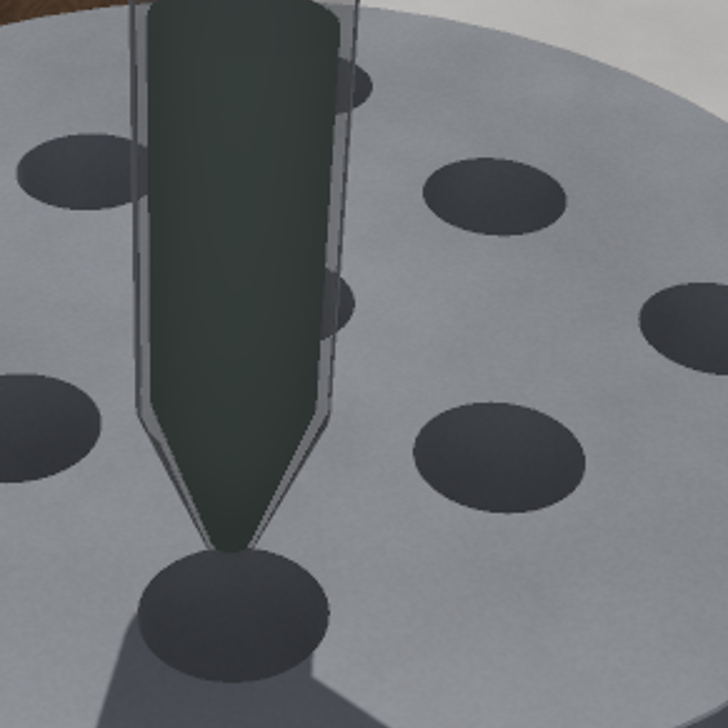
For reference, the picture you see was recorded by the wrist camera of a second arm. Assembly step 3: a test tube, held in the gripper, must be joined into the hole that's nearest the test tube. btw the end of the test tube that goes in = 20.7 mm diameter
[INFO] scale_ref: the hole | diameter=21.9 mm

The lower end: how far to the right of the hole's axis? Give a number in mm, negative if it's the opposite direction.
0
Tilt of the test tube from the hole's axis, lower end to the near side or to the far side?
near side
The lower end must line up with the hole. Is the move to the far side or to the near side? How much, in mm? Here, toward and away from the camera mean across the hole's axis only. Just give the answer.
near side, 4 mm
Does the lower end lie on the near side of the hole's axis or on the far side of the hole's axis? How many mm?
far side, 4 mm
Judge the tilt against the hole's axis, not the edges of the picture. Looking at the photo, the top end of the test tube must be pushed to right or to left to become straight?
left
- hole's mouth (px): x=233, y=612
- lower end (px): x=229, y=546
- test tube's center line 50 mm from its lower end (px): x=241, y=120
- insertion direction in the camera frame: [-0.05, 0.69, 0.72]
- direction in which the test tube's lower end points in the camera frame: [-0.08, 0.76, 0.64]
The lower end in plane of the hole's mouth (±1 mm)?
no
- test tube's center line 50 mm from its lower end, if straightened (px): x=221, y=146
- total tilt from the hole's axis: 6°
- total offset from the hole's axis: 4 mm
